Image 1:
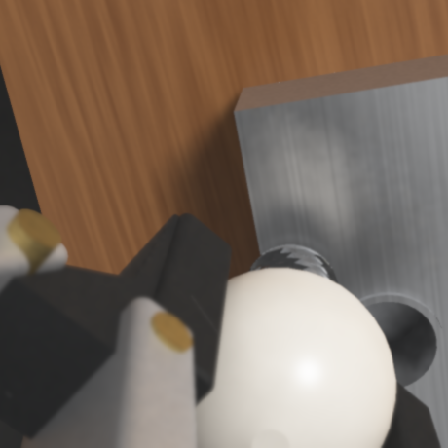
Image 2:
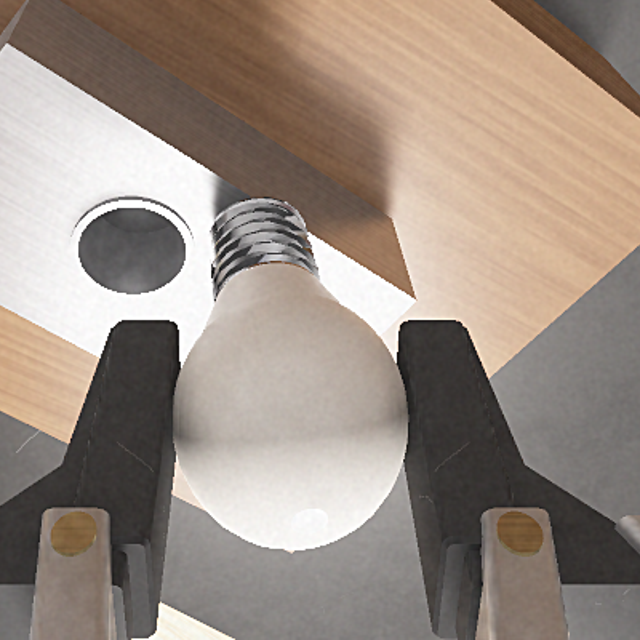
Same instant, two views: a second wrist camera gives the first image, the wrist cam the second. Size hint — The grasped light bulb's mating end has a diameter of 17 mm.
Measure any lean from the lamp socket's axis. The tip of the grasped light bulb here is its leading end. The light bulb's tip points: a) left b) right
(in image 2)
a

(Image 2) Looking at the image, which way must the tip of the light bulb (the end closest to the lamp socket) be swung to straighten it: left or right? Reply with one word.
right

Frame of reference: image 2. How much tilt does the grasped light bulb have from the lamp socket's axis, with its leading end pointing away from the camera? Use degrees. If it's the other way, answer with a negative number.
-1

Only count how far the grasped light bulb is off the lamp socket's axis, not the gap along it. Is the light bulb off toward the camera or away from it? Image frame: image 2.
toward
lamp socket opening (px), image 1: x=387, y=346
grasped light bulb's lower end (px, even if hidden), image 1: x=291, y=288
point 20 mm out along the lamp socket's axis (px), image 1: x=401, y=408
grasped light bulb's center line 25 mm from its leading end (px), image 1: x=283, y=348
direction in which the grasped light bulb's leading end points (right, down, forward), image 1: [0.08, -0.26, 0.96]
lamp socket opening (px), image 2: x=132, y=251
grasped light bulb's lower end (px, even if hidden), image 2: x=257, y=235
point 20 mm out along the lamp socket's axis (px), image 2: x=120, y=339
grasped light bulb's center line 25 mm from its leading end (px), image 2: x=278, y=349
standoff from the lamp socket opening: 0.8 mm
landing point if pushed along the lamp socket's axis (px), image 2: x=257, y=232
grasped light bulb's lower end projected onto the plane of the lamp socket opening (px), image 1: x=291, y=286

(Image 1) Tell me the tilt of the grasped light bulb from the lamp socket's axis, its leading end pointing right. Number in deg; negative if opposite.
2

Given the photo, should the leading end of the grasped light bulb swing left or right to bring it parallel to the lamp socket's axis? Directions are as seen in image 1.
left

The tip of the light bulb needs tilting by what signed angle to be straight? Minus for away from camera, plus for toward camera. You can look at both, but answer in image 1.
+4°

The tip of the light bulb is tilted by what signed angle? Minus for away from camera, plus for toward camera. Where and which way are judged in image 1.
-4°
